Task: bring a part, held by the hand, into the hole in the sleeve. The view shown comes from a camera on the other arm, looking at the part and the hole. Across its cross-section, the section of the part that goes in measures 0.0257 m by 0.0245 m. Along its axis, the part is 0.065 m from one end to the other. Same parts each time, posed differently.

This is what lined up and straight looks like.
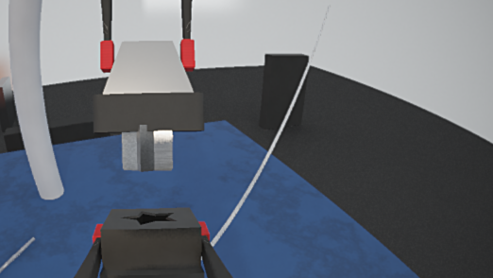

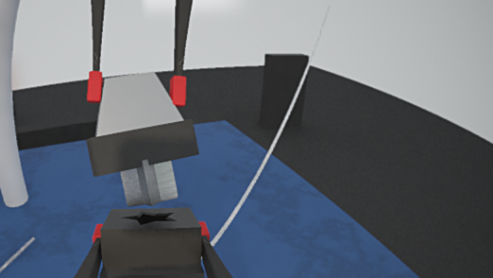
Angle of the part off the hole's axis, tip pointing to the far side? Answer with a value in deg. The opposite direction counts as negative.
-1
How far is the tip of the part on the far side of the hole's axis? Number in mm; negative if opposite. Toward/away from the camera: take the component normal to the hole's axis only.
2
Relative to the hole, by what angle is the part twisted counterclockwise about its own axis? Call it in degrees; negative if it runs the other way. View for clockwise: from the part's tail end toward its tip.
14

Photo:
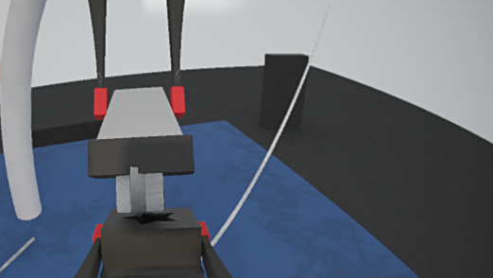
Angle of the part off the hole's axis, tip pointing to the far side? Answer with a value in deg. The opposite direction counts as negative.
-11
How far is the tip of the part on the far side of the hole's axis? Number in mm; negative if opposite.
1
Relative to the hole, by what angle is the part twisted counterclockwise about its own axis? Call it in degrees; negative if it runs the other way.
-4

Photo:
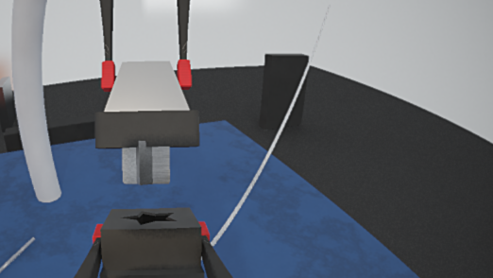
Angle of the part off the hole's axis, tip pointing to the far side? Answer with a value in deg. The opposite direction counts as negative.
-3
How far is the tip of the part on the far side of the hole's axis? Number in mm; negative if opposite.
8
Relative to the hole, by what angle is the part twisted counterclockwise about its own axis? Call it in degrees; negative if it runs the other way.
0

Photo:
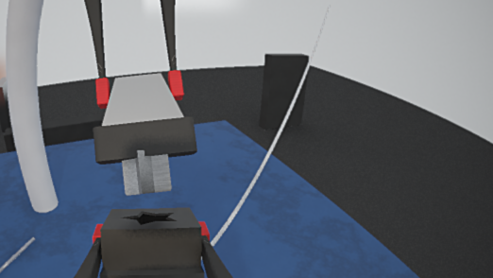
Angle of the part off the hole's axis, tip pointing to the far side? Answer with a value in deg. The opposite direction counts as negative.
-9
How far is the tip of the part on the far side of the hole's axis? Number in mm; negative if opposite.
10
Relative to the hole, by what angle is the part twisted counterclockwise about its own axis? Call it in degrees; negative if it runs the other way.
0

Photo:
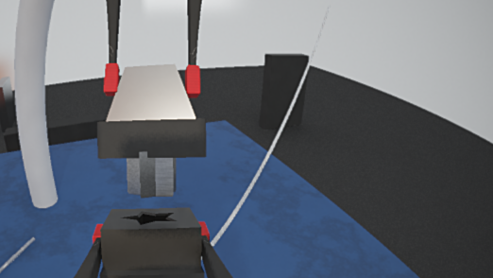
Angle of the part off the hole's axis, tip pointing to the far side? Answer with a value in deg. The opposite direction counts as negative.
0
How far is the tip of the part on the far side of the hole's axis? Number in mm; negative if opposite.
1
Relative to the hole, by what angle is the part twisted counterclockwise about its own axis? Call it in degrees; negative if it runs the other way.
-10

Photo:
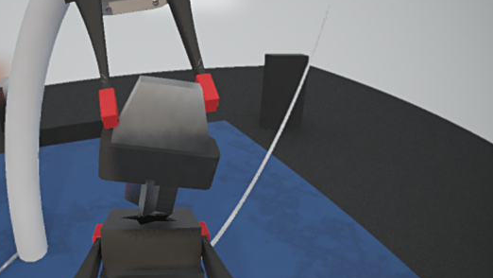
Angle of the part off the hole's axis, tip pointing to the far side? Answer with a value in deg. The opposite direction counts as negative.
31
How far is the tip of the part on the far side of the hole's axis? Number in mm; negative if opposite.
3
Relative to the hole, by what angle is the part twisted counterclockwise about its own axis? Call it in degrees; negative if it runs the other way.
2

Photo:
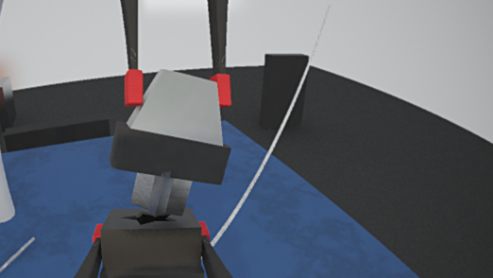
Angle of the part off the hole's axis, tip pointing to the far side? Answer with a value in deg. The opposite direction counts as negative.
10
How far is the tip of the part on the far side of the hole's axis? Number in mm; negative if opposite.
-5
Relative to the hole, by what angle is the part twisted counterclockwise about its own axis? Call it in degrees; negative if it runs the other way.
12
